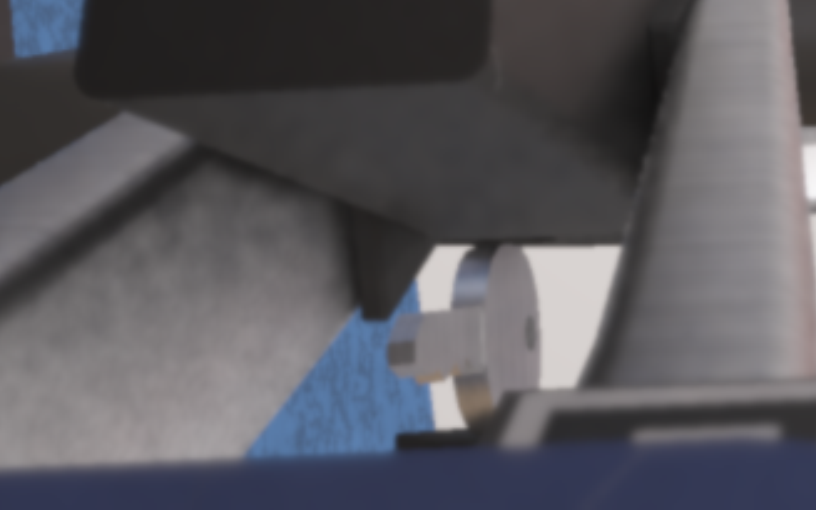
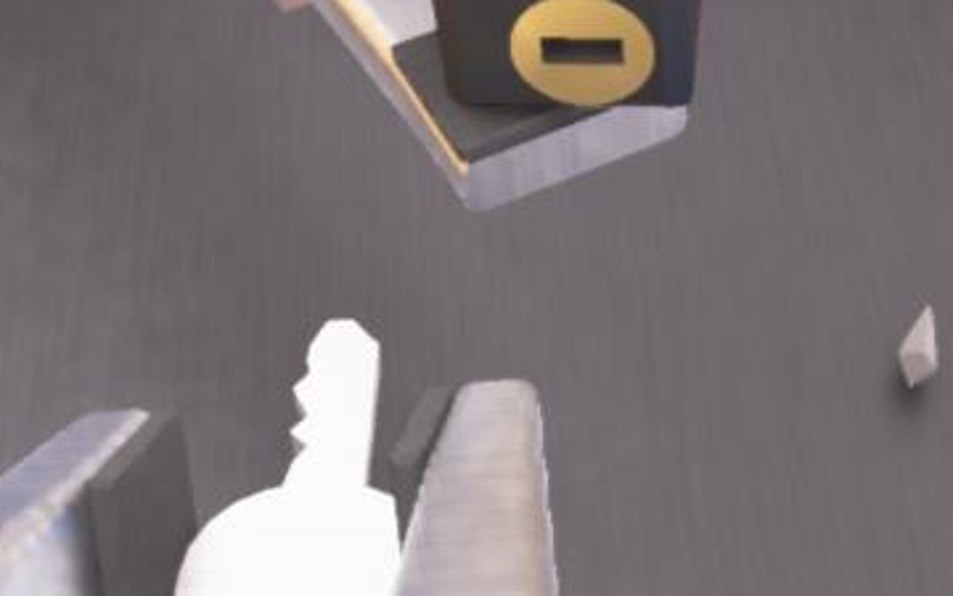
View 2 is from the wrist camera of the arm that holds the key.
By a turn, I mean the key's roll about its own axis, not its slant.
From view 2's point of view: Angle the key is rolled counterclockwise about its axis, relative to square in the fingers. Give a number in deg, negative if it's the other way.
-6
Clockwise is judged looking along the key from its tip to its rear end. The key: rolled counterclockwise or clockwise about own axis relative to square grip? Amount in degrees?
counterclockwise, 6°
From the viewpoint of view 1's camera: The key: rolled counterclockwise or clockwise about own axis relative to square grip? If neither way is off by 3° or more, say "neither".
counterclockwise
